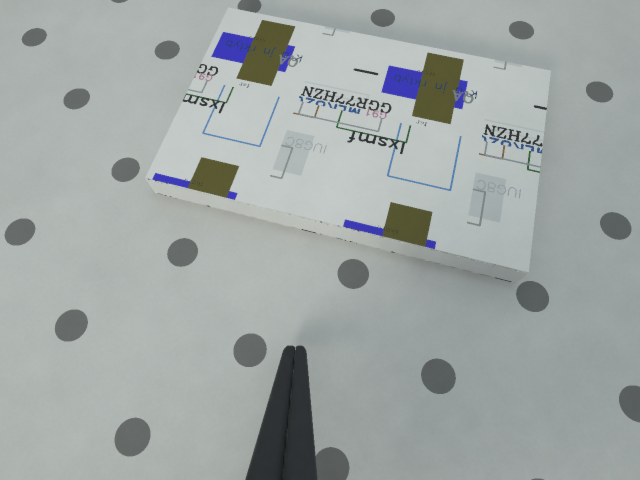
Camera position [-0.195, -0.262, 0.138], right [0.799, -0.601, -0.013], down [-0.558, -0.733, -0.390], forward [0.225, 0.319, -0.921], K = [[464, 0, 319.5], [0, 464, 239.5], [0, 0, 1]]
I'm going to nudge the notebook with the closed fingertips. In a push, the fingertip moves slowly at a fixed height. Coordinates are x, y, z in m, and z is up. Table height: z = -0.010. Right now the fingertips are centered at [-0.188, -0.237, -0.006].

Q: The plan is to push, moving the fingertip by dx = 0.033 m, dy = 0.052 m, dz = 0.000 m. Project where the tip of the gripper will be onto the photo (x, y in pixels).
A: [284, 176]

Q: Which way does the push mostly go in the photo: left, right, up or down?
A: up

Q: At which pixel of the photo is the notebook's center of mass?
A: [356, 130]

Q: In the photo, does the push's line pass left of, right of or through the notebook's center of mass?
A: Left of it

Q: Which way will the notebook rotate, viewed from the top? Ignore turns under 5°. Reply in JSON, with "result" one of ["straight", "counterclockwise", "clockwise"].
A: {"result": "clockwise"}

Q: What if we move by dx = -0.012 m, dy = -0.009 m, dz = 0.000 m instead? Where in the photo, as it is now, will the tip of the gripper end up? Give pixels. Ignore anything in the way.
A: [278, 399]

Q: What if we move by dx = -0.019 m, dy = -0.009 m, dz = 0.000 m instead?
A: [261, 414]

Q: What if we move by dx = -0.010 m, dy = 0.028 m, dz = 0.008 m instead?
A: [212, 291]
